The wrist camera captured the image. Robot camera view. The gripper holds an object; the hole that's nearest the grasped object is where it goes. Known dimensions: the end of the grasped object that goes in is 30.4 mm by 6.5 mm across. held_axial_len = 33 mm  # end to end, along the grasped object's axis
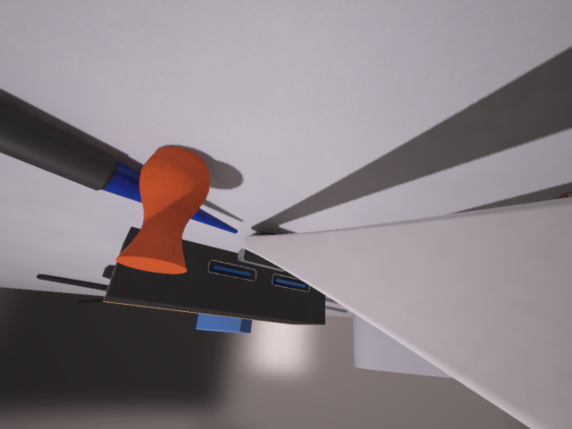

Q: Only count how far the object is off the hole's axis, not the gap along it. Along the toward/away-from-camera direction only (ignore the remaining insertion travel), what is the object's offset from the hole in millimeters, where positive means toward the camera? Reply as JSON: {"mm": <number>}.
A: {"mm": -8}
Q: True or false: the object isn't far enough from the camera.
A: False
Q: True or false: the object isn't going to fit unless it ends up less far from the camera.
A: True
